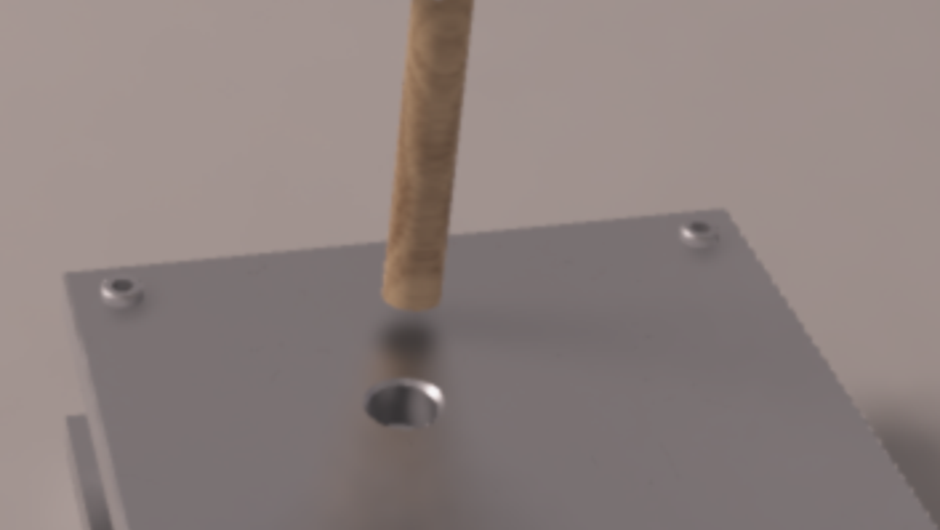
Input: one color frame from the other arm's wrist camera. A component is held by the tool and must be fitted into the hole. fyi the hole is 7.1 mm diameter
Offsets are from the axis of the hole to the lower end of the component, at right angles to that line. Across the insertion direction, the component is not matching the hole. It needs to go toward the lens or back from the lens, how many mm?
Toward the lens, 14 mm.

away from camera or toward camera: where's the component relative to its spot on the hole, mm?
away from camera, 14 mm

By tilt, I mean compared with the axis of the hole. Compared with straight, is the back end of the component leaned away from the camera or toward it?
Away from the camera
